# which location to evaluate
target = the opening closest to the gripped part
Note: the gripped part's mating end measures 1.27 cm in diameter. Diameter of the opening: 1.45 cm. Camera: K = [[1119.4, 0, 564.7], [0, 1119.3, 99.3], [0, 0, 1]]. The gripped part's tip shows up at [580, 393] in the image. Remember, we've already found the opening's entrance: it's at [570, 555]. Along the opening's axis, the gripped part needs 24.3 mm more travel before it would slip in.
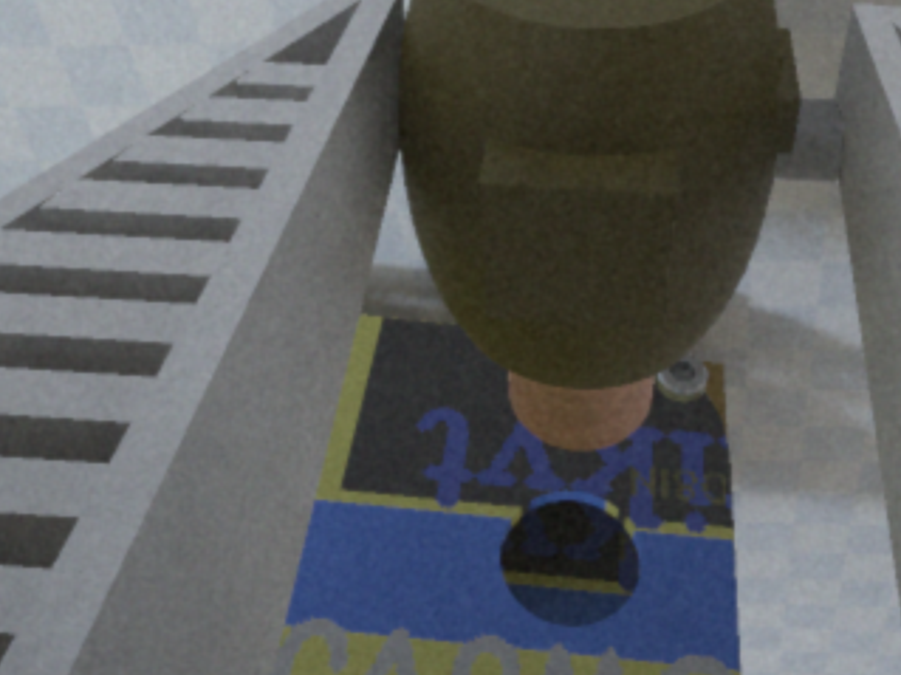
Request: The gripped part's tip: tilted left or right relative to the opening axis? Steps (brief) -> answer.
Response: Tip at [580, 393]
30 mm back along its center line: [588, 129]
If it were straight, that would be at [608, 144]
The difference has a component of 22.3 px left
At about 13.72 px/mm, that's 22.3 / 13.72 = 1.6 mm
Its tail end leans asin(1.6 / 30) = 3° that way, so its tip points right
Answer: Right
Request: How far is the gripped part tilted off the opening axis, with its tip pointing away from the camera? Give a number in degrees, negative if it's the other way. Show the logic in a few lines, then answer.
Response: If it were straight, the gripped part would be seen about 36° from end-on
It's seen about 39° from end-on
Its tail end leans 39 - 36 = 3° farther from the camera, so its tip points closer to the camera
Answer: -3
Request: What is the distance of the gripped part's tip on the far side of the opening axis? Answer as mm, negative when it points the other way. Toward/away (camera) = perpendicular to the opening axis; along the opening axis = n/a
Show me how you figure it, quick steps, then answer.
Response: Tip at [580, 393], opening at [570, 555]
Gap along the axis ≈ 24.3 mm
Pushed straight in, it lands at [564, 534]
Its miss has a component of 19.5 px farther from the camera
Scale that way ≈ 9.19 px/mm
Offset = 19.5 / 9.19 = 2.1 mm
Answer: 2.1
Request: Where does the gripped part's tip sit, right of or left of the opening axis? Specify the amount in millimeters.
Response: Left, 0.9 mm
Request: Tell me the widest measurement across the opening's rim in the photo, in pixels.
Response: 143 px
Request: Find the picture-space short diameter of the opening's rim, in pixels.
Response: 134 px
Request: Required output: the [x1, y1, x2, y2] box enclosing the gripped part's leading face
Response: [513, 341, 647, 450]
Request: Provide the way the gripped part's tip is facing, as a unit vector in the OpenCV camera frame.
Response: [-0.01, 0.80, 0.60]
